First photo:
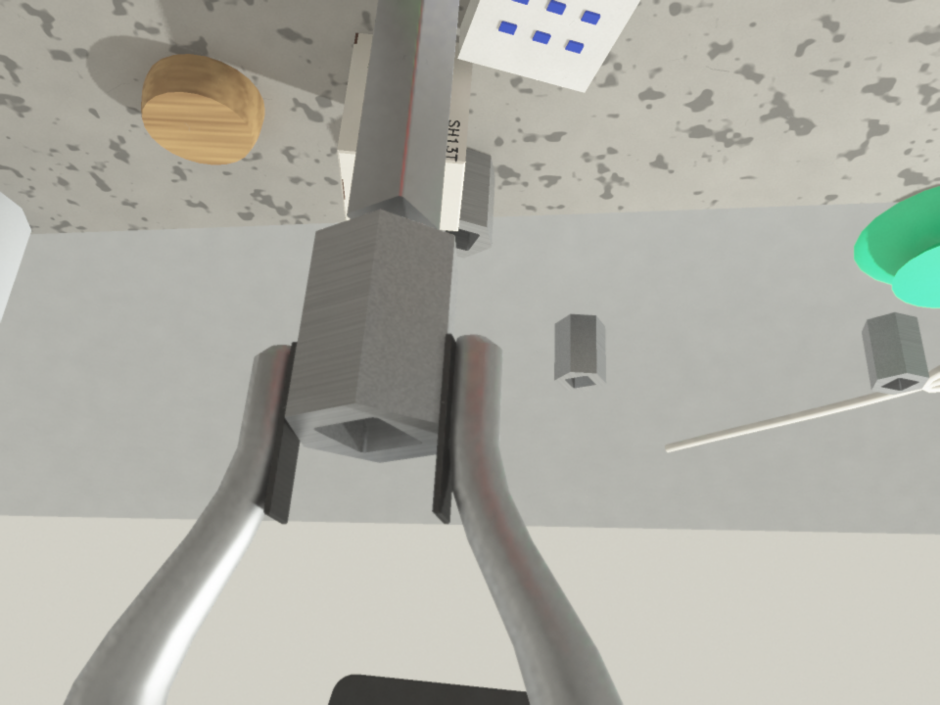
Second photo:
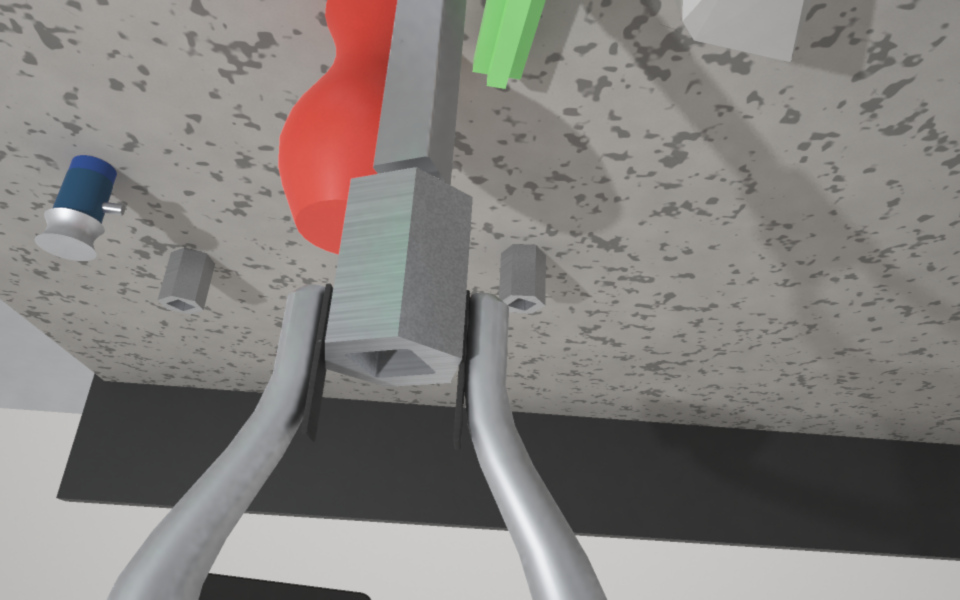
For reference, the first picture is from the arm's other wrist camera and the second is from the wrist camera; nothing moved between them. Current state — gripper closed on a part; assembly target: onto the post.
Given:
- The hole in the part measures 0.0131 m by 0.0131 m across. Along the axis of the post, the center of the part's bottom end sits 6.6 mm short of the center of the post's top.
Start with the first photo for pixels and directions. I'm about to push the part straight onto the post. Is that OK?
Yes. It's lined up and straight, so push it straight on.

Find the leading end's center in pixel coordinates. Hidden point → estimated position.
[390, 253]

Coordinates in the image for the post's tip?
[393, 223]

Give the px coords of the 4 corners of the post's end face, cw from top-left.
[344, 214], [401, 194], [441, 231], [386, 248]

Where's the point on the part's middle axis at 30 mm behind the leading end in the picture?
[371, 409]

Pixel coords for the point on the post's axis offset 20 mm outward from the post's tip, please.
[382, 319]

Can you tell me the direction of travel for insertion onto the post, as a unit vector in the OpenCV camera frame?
[0.06, -0.90, 0.43]

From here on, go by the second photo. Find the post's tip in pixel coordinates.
[412, 178]

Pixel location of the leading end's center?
[409, 205]

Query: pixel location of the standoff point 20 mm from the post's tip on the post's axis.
[402, 262]

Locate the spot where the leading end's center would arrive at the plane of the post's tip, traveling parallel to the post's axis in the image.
[412, 178]

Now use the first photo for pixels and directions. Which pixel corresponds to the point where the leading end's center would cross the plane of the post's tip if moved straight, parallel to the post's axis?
[393, 223]
